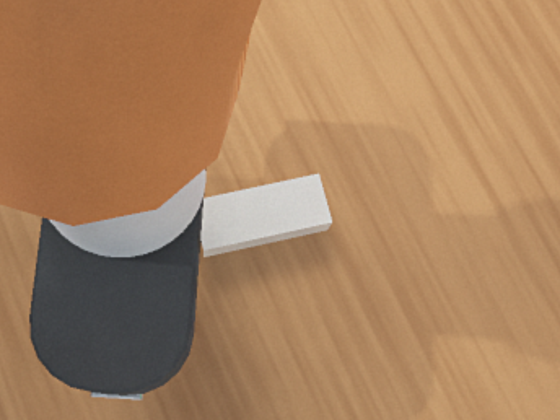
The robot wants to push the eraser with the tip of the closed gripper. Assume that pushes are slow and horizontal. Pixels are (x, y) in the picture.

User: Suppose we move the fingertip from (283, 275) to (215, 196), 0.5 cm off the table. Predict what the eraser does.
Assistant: It slides, and turns clockwise by about 35° (seen from above).
